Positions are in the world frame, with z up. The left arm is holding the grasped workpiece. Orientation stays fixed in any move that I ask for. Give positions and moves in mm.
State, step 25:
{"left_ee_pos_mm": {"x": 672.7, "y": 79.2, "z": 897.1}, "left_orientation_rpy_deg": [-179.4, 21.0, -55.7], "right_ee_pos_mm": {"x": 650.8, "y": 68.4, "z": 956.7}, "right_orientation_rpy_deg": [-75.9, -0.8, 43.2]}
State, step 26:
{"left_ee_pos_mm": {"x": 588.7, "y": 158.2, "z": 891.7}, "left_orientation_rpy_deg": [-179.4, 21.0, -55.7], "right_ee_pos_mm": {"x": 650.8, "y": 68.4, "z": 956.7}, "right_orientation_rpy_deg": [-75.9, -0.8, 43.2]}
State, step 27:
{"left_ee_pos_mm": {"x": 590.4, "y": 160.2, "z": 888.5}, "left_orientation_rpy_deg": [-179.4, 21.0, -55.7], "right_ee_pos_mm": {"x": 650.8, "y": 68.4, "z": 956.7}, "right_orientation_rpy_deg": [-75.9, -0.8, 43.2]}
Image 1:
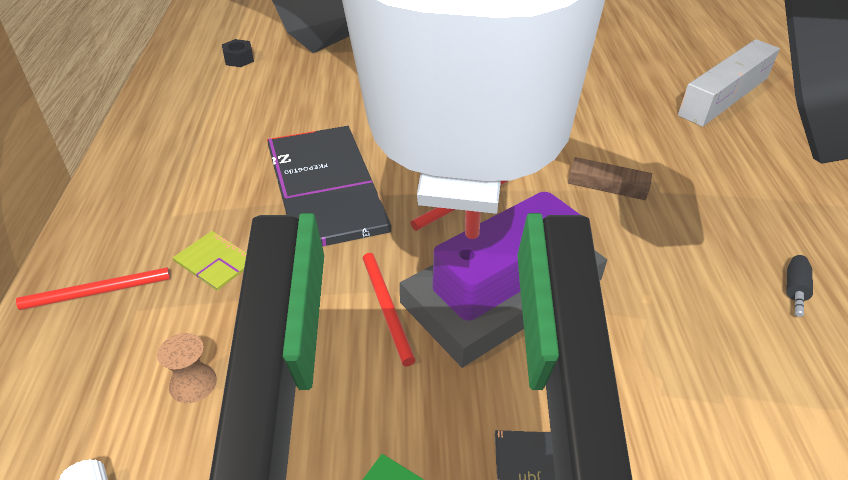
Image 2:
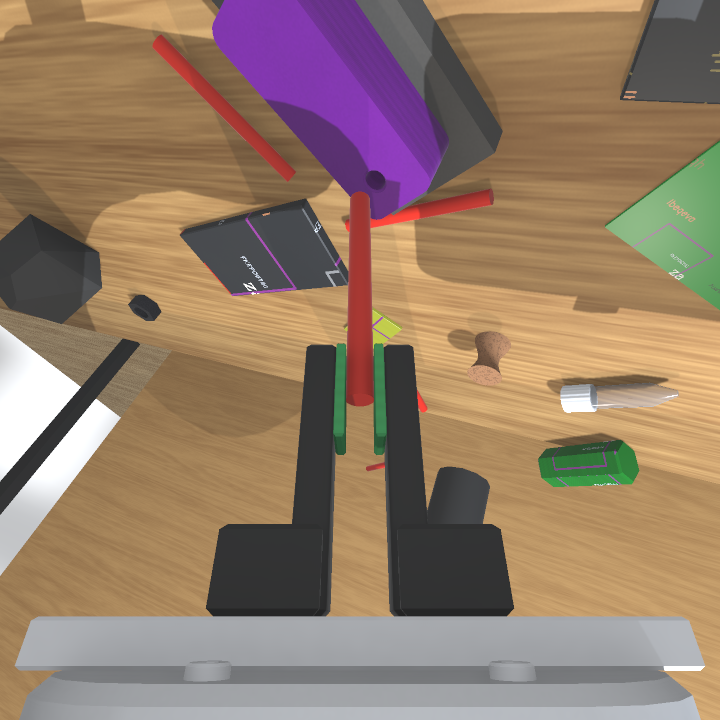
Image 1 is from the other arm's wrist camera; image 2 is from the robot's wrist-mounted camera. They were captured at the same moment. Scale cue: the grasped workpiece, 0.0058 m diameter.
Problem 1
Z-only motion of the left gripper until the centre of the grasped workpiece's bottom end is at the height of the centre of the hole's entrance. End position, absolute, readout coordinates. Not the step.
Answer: {"x": 590.4, "y": 160.2, "z": 876.7}
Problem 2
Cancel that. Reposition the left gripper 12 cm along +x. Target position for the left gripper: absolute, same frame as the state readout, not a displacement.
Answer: {"x": 710.4, "y": 160.2, "z": 888.5}
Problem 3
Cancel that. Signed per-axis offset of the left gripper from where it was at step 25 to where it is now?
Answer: {"x": -82.3, "y": 81.0, "z": -8.6}
